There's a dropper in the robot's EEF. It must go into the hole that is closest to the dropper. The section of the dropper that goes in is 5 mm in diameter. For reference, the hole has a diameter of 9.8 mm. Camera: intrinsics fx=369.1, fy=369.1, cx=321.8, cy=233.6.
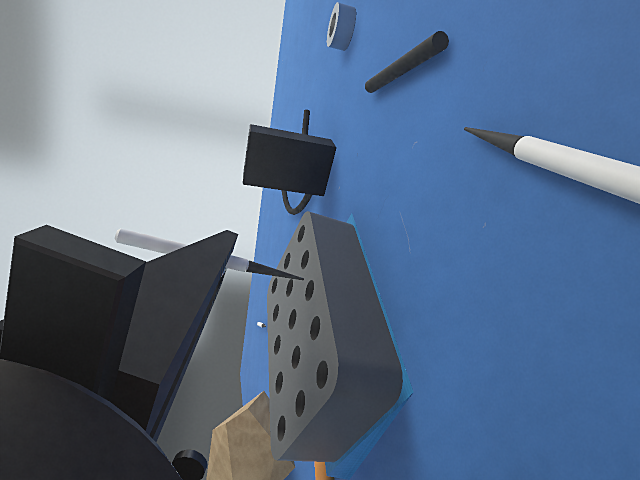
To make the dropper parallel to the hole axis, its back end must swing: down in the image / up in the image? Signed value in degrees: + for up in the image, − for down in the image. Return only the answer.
-0.7
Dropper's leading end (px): (303, 279)
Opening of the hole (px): (309, 290)
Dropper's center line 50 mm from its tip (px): (187, 251)
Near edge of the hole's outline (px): (313, 291)
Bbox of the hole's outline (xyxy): [305, 279, 314, 301]
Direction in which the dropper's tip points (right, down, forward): [0.91, 0.26, 0.33]
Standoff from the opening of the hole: 5 mm
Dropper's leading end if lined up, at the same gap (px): (299, 288)
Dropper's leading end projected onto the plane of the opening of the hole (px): (313, 281)
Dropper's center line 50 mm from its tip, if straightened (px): (187, 253)
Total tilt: 1.5°
